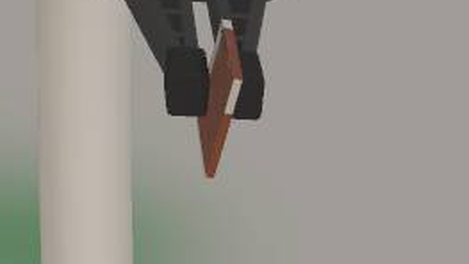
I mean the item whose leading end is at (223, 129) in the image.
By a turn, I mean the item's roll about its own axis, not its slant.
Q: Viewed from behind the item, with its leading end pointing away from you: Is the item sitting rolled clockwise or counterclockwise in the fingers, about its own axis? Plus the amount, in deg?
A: 10 degrees counterclockwise

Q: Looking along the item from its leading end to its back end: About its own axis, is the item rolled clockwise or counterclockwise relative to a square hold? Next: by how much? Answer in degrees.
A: 10 degrees clockwise

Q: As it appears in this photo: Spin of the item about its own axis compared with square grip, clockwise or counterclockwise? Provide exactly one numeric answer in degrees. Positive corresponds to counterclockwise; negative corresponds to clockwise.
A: -10

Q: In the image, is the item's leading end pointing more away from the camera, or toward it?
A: Toward
